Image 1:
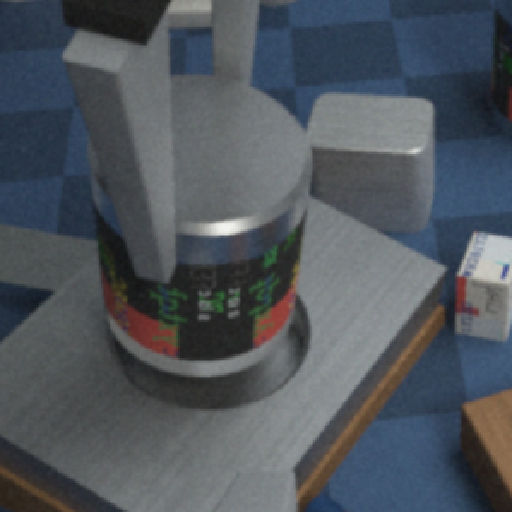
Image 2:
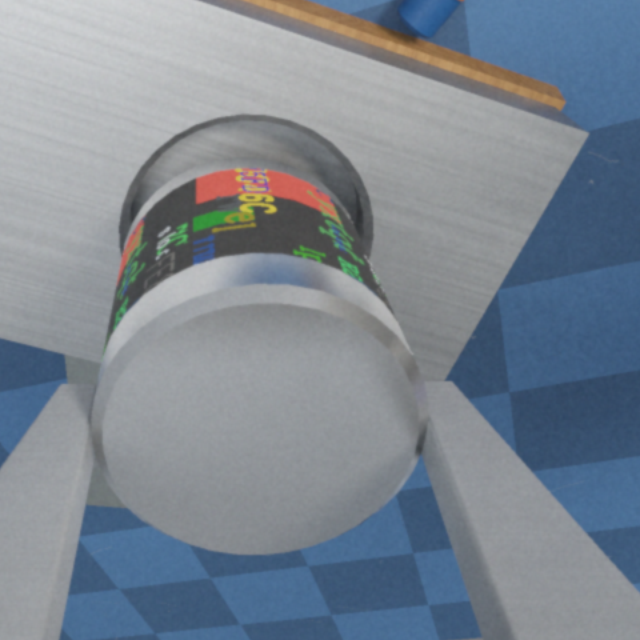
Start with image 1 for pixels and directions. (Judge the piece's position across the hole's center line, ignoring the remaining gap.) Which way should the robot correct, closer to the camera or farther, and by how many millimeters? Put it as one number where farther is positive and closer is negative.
-2 mm
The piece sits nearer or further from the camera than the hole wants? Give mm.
Further, 2 mm.
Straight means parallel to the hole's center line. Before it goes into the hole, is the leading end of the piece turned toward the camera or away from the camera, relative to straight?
away
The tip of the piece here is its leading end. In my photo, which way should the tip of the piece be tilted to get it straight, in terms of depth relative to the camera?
Toward the camera
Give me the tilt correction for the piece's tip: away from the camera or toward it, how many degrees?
Toward the camera, 2°
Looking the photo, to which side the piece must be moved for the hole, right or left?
Right
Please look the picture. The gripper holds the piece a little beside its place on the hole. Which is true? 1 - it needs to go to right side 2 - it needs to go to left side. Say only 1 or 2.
1
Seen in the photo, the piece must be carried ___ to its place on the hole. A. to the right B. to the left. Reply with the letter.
A
